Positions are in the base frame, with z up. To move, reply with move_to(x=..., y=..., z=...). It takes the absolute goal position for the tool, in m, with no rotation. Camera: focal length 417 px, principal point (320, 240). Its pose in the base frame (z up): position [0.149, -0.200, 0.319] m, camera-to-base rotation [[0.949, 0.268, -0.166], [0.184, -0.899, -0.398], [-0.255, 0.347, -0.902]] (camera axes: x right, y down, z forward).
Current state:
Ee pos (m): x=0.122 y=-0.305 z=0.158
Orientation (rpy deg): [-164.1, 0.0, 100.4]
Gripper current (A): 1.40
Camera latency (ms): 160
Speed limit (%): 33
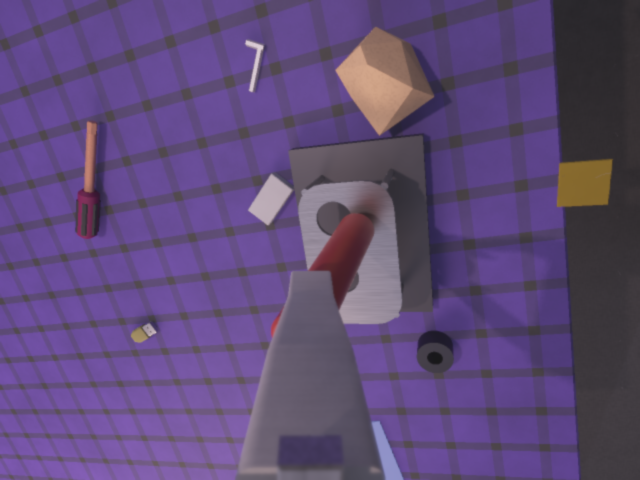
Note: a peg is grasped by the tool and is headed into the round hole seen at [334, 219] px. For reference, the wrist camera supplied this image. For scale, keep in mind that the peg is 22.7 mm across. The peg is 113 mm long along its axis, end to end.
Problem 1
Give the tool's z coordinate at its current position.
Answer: 0.158 m
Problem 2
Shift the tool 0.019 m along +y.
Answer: move_to(x=0.122, y=-0.286, z=0.158)
